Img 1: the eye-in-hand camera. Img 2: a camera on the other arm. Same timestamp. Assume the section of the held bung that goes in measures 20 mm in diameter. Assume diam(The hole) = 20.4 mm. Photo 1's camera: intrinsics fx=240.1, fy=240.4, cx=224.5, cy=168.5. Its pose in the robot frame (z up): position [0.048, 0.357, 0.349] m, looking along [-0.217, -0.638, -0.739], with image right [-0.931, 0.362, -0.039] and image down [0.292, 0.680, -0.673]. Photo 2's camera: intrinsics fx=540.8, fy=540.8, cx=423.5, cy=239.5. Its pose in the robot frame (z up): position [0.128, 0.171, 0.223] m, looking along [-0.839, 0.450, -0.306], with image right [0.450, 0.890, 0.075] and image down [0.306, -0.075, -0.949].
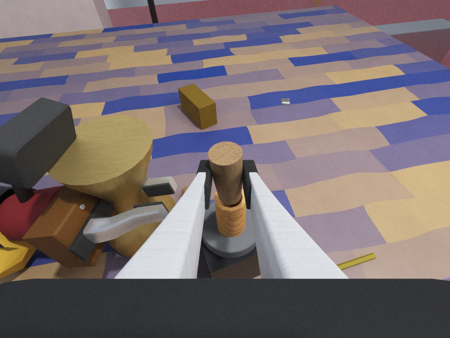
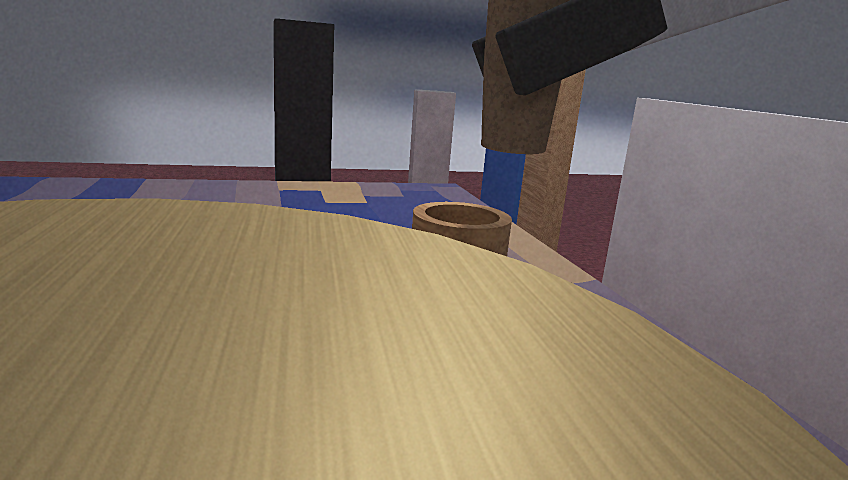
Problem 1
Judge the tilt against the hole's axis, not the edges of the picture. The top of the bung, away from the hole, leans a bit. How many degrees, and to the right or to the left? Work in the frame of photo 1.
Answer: 3° to the left

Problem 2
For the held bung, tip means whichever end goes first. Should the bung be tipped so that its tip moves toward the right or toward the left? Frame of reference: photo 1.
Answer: Its tip should move toward the left.

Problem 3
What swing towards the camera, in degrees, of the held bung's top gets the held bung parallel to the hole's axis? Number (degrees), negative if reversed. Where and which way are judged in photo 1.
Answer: 1

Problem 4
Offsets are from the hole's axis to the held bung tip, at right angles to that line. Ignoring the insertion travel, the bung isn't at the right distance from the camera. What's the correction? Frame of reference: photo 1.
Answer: Move it farther from the camera.

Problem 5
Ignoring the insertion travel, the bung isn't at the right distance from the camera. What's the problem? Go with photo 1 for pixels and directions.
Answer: It's too close to the camera.

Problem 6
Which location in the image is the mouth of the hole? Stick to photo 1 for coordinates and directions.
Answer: (230,197)

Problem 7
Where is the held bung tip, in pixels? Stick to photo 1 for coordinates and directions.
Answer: (229,195)

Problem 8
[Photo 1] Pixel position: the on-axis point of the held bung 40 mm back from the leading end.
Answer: (225,156)

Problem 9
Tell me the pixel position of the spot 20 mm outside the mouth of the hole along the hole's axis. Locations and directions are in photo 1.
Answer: (229,181)

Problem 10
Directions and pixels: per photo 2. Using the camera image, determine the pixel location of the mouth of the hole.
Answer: (462,214)

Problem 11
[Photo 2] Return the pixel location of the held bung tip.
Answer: (513,147)

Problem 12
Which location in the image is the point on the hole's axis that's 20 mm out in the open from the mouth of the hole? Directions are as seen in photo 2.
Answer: (469,140)

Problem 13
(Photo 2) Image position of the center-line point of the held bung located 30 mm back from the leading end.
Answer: (528,25)

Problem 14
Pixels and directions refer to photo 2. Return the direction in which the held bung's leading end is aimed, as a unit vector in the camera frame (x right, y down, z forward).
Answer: [-0.07, 0.93, 0.35]

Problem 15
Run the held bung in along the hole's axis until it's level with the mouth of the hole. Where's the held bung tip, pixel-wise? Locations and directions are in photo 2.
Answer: (504,216)

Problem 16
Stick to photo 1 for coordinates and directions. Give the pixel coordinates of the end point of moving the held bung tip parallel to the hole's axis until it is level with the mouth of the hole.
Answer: (230,209)
